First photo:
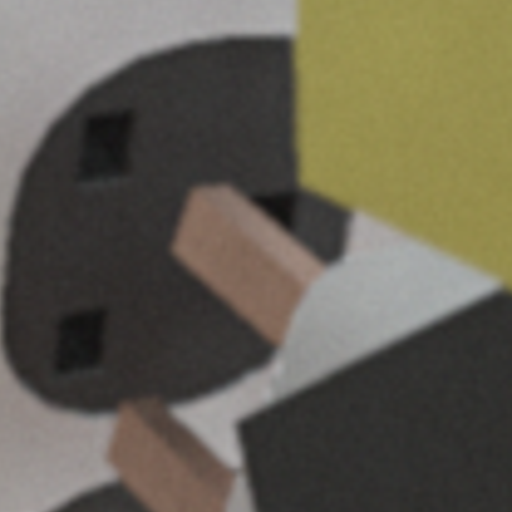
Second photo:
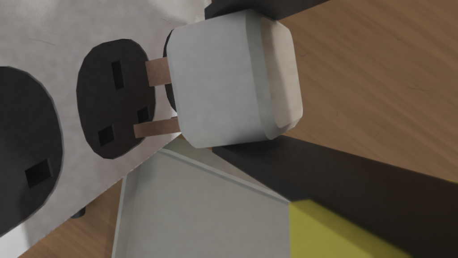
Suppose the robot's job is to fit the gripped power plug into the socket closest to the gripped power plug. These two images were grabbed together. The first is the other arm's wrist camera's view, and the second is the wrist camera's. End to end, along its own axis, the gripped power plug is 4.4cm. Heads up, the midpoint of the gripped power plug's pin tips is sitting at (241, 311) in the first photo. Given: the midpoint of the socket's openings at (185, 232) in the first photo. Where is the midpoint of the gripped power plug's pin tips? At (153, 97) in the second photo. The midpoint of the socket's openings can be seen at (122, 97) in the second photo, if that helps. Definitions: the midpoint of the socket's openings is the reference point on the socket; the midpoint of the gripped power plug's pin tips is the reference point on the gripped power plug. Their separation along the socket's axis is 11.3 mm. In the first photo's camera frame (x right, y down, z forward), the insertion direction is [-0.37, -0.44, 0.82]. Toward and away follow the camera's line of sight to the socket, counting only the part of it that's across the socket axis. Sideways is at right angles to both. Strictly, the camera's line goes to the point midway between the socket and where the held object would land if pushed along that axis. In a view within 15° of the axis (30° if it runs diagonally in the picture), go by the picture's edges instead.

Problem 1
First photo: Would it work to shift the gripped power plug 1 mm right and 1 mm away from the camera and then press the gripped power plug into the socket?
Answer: No. That move goes the wrong way. Swing the gripped power plug's rear end 8 degrees left and 6 degrees towards the camera, pivoting on its tip. Turn it 12 degrees counterclockwise, as seen from its rear end. Shift the gripped power plug 1 mm right and 1 mm towards the camera. Then guide it straight in.
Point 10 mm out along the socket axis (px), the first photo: (235, 294)
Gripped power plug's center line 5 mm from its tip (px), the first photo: (275, 342)
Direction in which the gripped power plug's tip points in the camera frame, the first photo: [-0.52, -0.43, 0.74]
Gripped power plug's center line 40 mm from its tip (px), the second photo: (270, 75)
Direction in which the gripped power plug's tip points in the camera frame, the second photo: [-0.92, 0.12, 0.38]
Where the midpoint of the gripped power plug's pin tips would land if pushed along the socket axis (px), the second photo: (124, 96)
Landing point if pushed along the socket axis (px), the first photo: (184, 241)
